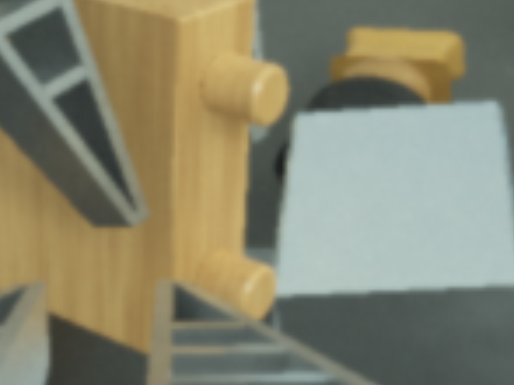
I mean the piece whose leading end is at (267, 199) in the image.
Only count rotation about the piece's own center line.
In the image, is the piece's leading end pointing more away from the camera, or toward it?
toward

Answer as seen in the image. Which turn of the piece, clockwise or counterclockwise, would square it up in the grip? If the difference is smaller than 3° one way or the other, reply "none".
counterclockwise

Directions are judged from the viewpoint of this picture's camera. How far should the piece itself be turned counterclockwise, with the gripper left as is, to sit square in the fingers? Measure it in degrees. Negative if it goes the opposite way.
12.7
